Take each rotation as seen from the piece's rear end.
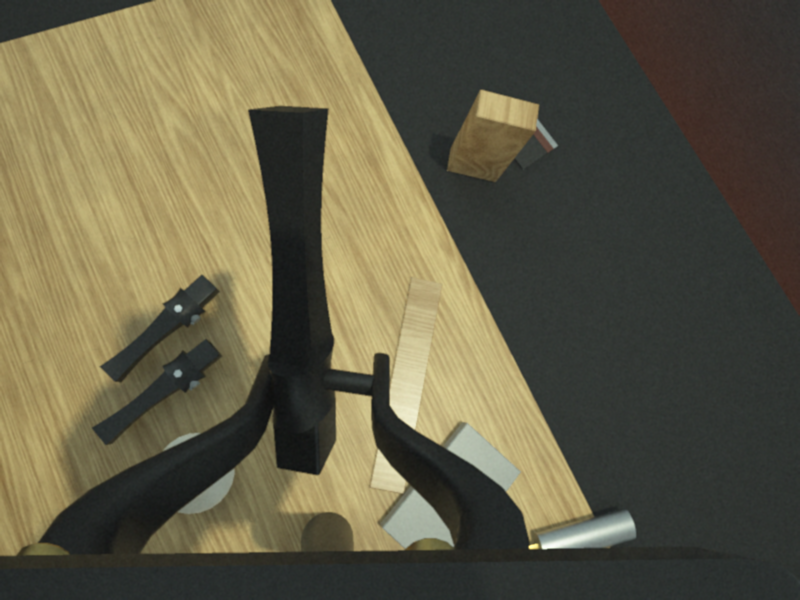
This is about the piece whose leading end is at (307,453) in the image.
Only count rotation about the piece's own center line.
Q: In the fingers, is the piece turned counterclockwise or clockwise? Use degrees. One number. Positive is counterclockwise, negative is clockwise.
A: -12
